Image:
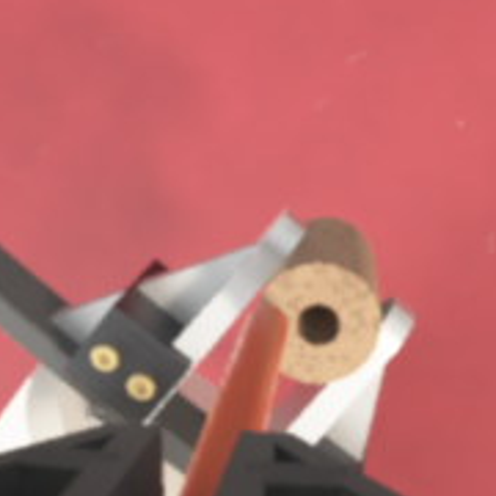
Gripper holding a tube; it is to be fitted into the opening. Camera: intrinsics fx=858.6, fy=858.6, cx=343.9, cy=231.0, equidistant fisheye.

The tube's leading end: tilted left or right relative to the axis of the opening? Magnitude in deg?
0°

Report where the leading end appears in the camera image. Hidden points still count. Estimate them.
(267, 324)

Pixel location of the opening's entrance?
(318, 325)

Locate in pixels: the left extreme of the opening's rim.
(296, 320)

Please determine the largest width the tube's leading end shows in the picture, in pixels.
43 px

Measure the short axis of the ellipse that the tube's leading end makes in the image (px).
40 px

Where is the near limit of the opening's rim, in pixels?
(323, 304)

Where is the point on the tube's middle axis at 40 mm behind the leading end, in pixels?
(234, 434)

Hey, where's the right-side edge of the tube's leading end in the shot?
(288, 329)

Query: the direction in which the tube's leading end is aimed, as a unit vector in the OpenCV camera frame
[0.01, -0.20, 0.98]

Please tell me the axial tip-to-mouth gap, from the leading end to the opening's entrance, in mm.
2.7 mm

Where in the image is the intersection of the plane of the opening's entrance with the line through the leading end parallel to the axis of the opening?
(269, 319)

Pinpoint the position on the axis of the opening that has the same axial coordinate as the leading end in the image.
(317, 330)

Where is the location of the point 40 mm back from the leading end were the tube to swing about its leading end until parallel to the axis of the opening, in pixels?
(234, 434)
